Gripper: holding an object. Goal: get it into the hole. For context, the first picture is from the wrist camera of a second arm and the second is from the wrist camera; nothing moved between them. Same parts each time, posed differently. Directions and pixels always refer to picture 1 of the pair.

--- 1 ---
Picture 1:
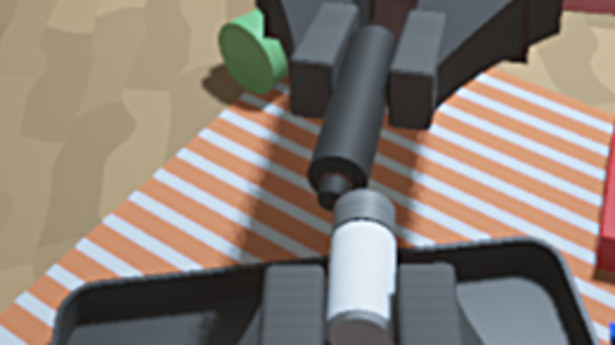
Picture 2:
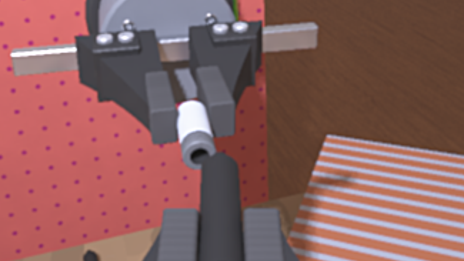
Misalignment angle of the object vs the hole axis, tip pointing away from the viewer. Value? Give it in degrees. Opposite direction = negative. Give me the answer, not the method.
0

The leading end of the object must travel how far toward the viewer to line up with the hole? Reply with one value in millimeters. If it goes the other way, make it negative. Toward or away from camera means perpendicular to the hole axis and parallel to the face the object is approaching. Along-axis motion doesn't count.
0

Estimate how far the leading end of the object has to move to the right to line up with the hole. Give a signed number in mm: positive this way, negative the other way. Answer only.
+6

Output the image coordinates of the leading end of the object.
x=331, y=201

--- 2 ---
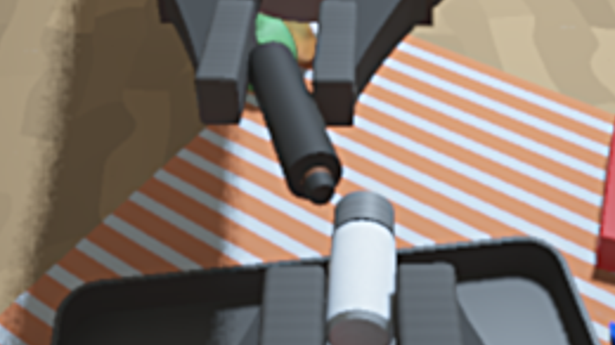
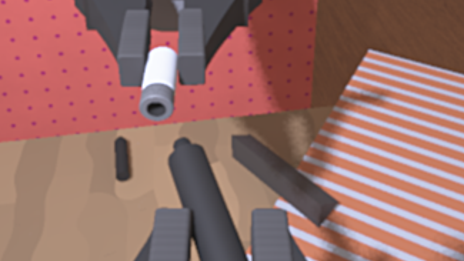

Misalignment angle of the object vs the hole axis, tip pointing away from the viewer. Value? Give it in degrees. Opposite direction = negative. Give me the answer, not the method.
-5

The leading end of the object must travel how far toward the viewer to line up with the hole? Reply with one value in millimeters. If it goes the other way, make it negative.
+5

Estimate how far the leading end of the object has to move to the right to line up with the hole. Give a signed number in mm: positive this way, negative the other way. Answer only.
+7

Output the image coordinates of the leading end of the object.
x=322, y=195

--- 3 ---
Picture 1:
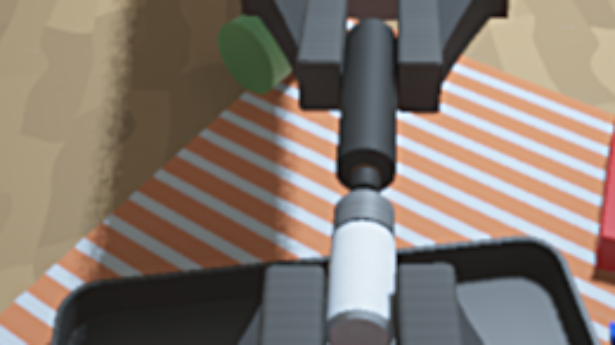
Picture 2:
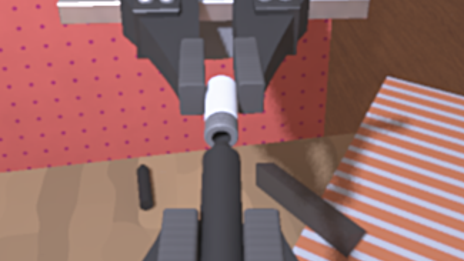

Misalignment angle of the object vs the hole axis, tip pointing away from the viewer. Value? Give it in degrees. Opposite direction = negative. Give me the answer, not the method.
0

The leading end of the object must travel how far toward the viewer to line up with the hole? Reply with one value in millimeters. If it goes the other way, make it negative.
0

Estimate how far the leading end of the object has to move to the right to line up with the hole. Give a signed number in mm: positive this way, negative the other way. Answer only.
0

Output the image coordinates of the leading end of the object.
x=364, y=193

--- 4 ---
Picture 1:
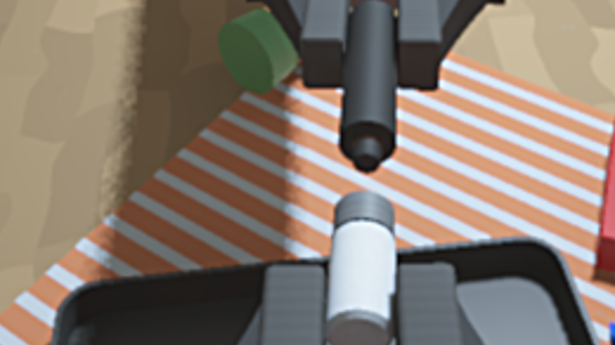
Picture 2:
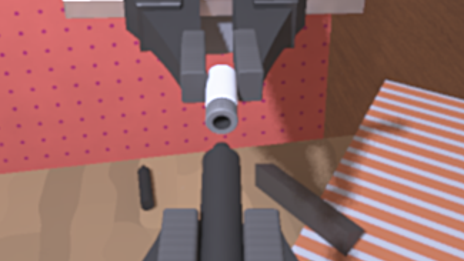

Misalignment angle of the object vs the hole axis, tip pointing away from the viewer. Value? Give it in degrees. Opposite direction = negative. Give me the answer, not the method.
0

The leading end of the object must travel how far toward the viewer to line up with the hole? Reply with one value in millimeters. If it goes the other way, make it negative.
0

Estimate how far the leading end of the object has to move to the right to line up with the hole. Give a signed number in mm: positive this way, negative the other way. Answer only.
0

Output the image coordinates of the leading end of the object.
x=366, y=164

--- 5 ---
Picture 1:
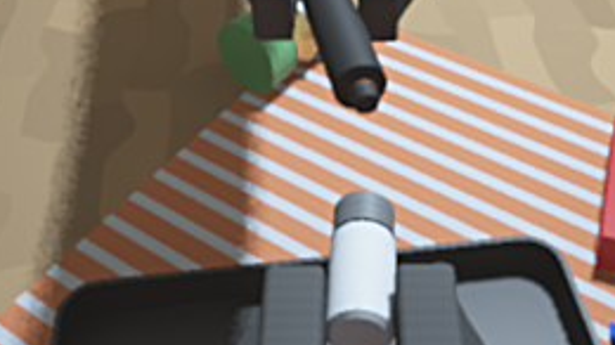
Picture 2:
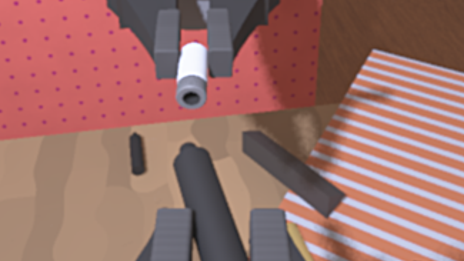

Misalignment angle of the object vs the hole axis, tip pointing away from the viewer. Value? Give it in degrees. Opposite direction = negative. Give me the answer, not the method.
+1

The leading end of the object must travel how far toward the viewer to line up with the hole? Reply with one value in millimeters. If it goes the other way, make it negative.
-2

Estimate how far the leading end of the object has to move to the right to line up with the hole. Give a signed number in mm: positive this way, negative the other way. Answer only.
0

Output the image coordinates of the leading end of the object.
x=367, y=105
